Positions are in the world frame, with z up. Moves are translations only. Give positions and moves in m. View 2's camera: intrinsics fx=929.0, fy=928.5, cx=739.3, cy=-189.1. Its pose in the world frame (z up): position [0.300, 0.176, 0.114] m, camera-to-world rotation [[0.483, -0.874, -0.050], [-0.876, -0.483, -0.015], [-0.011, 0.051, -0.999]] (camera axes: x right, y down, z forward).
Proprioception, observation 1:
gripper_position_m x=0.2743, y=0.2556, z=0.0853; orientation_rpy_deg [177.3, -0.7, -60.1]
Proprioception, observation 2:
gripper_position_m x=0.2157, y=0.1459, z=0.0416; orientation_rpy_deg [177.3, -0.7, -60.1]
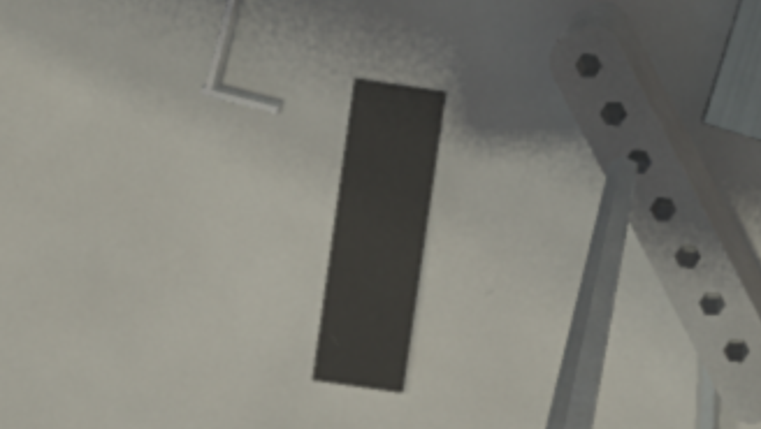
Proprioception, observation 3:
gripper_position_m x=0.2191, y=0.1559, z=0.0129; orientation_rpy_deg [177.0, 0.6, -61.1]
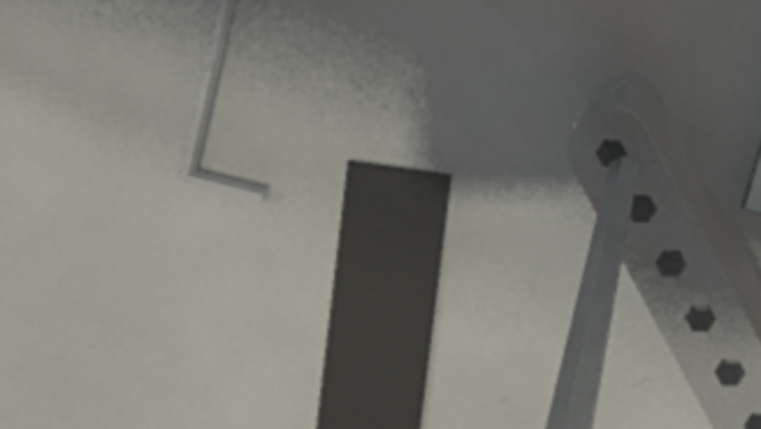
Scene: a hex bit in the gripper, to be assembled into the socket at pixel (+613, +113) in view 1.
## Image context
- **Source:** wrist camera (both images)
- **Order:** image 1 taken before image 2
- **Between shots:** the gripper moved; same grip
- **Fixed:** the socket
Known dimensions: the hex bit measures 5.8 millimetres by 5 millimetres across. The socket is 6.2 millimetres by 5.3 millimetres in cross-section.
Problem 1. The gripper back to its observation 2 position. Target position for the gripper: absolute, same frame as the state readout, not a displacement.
x=0.2157, y=0.1459, z=0.0416
